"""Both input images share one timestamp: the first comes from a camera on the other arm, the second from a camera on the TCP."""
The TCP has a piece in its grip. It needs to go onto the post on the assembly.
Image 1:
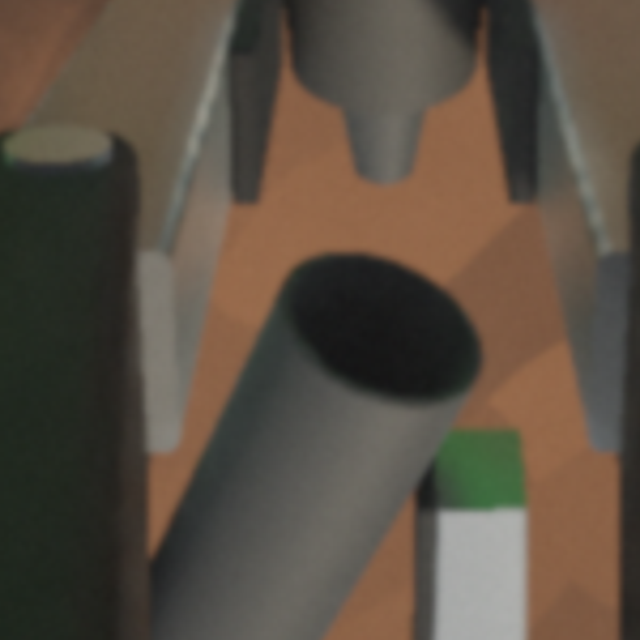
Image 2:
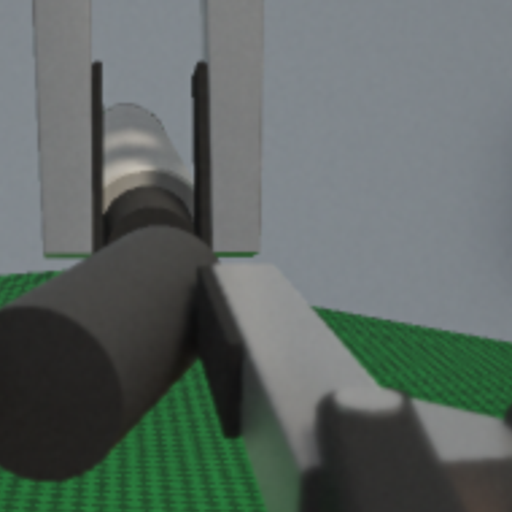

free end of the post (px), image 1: (384, 166)
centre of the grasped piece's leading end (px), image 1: (383, 324)
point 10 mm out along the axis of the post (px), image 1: (384, 267)
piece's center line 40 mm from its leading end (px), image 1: (228, 613)
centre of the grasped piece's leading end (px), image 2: (163, 294)
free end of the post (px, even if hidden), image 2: (156, 267)
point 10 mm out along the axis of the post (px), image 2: (160, 285)
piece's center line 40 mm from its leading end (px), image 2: (36, 395)
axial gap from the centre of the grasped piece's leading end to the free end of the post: 15.8 mm
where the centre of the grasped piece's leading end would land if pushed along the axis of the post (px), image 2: (156, 265)
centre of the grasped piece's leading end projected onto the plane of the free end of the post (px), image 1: (383, 168)
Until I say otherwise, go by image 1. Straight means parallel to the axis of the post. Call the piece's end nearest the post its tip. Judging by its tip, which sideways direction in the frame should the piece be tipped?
Left
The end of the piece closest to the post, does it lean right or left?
It leans right.
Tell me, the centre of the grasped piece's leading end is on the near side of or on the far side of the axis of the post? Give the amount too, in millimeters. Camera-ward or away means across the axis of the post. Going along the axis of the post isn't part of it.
near side, 0.3 mm
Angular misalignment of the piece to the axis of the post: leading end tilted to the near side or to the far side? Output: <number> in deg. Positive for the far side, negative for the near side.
0
